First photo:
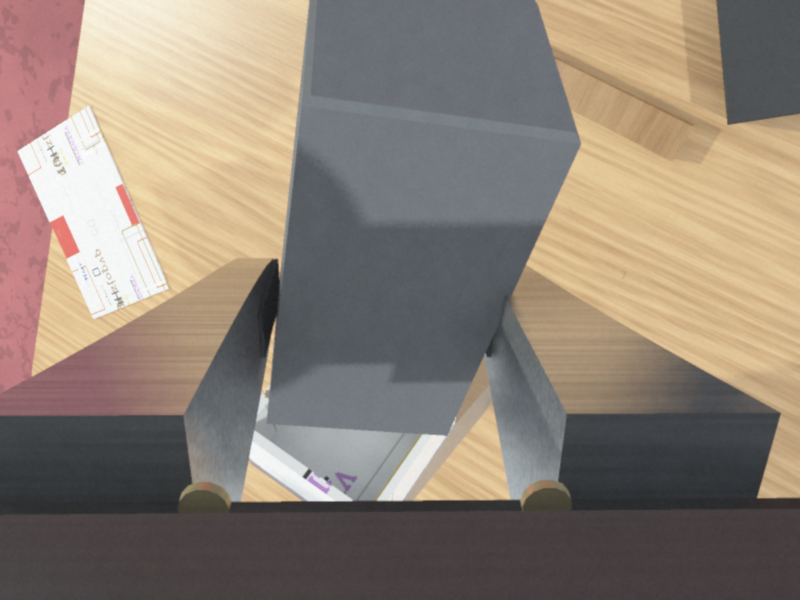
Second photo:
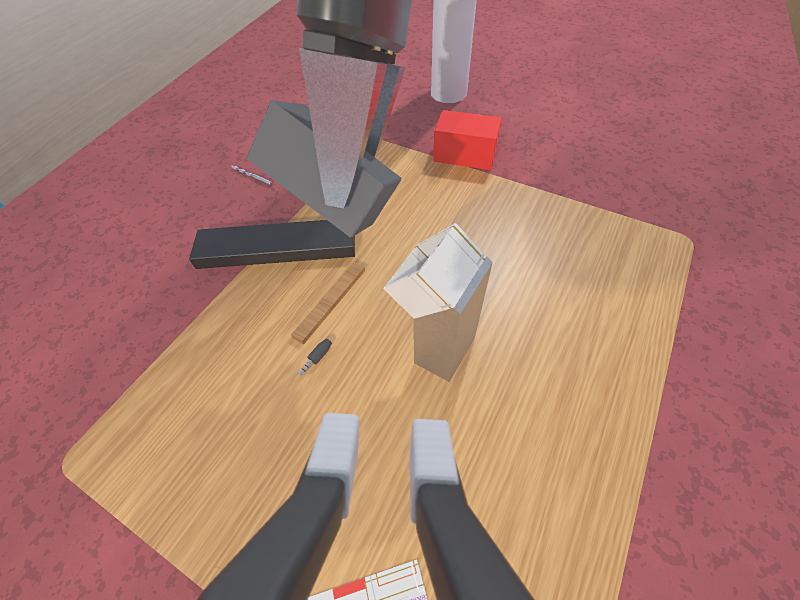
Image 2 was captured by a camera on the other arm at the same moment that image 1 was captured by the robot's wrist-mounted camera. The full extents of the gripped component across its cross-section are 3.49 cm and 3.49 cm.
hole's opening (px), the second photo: (418, 256)
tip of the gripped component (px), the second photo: (377, 207)
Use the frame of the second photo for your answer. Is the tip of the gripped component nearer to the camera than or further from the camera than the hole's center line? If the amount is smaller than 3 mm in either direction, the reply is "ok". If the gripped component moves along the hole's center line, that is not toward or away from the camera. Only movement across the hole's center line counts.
ok
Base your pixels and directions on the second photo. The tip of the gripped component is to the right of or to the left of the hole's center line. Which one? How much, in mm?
3 mm right
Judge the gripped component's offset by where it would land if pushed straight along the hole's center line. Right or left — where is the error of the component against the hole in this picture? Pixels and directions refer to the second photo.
Right
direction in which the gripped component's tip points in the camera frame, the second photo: [0.80, 0.60, 0.00]
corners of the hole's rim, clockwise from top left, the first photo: (335, 318), (449, 391), (367, 510), (248, 426)
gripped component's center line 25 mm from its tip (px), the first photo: (377, 278)
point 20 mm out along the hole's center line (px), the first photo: (347, 379)
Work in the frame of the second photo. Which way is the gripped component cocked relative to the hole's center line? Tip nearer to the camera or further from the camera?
nearer
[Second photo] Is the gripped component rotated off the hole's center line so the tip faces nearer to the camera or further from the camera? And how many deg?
14° nearer
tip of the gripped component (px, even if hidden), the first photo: (357, 358)
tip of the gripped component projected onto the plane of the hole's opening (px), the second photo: (421, 252)
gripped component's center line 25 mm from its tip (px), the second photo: (342, 181)
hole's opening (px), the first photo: (350, 408)
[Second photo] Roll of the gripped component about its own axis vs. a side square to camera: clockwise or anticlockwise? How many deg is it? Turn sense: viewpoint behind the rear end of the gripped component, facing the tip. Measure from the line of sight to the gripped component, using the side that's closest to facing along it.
19° clockwise
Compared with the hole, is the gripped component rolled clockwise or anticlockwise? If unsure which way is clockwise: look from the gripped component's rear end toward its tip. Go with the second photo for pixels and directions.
anticlockwise
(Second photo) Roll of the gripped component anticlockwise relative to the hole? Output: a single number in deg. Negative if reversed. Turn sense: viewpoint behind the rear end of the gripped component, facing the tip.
35
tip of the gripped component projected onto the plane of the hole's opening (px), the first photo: (361, 416)
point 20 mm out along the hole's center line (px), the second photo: (394, 232)
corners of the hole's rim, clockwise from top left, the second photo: (417, 245), (451, 227), (419, 270), (387, 284)
